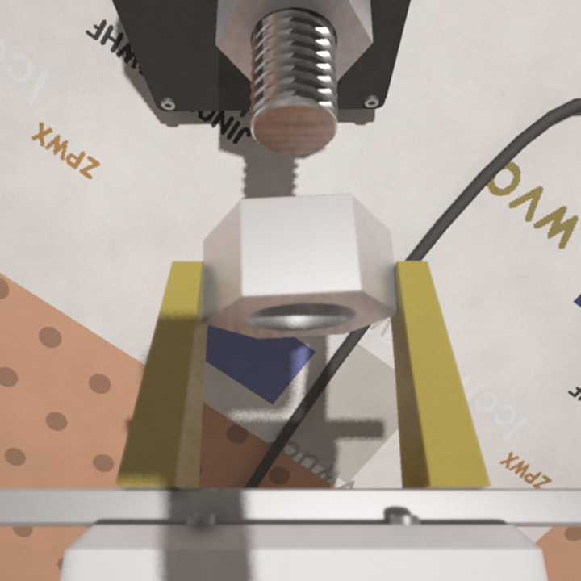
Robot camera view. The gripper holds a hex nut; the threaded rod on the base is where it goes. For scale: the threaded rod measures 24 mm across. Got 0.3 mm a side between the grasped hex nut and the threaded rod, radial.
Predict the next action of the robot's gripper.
Tilt the hex nut's rear end 3° to the left, pivoting on its leading end. Shift the hex nut 1 mm to the left and 5 mm away from the viewer. Then push it straight on.
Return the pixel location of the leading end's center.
[296, 234]
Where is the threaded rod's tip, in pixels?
[294, 131]
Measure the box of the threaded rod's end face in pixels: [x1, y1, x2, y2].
[253, 105, 335, 154]
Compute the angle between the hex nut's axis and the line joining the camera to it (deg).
66
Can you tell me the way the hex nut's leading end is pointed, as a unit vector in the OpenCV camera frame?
[-0.05, -0.95, 0.30]
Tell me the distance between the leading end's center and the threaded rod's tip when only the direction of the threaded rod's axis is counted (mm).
32
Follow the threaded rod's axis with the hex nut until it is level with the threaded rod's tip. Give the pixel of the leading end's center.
[296, 120]
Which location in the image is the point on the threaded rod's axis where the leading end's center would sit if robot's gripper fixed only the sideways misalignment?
[294, 242]
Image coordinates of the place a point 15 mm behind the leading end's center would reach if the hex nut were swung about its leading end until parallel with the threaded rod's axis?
[296, 295]
